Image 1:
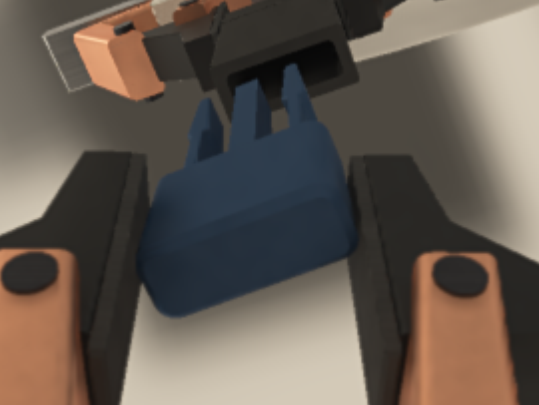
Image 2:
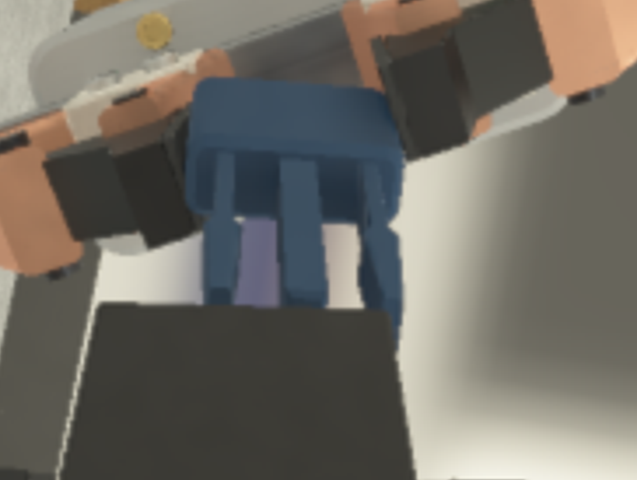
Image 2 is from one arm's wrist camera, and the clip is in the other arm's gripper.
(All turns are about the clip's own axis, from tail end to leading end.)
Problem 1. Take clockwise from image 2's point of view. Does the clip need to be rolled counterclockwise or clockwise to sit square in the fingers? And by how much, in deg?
24 deg counterclockwise

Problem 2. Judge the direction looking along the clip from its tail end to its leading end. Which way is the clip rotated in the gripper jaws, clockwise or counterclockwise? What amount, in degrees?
24 deg counterclockwise

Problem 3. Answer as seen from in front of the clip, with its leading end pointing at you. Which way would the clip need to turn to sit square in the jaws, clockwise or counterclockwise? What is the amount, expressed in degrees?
24 deg counterclockwise

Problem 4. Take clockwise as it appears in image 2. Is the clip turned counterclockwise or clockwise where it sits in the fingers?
Clockwise
